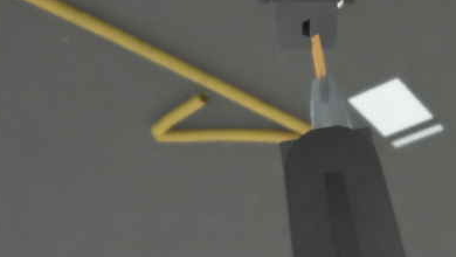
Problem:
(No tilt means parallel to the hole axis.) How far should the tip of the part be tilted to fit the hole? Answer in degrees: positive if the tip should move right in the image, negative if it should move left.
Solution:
+9.5°
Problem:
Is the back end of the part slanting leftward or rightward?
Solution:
It slants rightward.
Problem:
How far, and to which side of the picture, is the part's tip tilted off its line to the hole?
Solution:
9.5° to the left
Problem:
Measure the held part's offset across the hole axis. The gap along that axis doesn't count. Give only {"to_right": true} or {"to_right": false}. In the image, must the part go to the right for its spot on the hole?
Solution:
{"to_right": false}
